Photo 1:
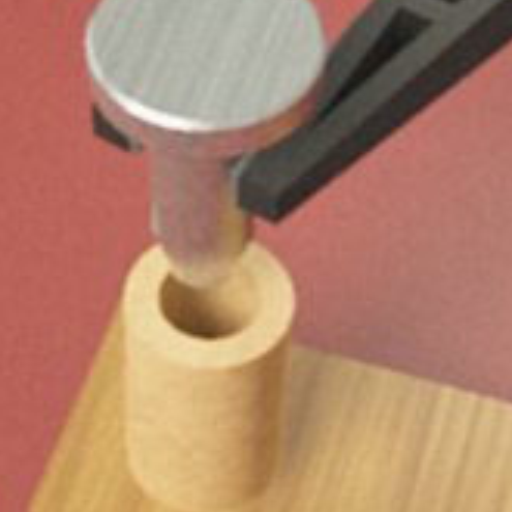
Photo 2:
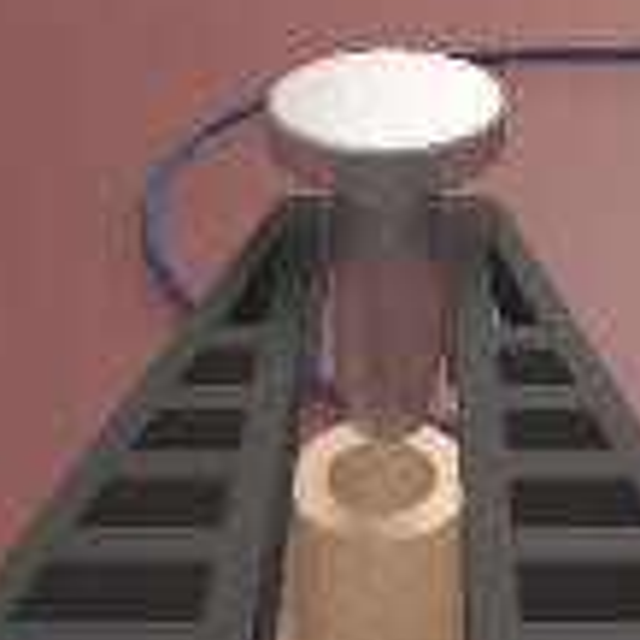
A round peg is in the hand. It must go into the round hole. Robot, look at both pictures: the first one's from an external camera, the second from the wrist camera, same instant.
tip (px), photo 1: (203, 258)
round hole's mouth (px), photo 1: (209, 298)
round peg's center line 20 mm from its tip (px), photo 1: (205, 135)
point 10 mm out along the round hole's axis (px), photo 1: (210, 239)
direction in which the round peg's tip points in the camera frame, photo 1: [0.00, 0.70, 0.71]
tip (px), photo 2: (388, 419)
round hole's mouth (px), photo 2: (381, 475)
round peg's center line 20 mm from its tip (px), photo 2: (387, 237)
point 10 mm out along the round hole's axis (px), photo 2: (380, 388)
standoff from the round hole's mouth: 6.4 mm
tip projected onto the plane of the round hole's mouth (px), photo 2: (388, 475)
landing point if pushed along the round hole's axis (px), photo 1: (202, 295)

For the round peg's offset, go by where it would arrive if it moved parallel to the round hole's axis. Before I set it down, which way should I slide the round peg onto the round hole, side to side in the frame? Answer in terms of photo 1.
Right

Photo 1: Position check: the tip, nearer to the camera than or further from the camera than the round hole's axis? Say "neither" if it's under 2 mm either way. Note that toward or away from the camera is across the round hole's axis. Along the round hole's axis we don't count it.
neither
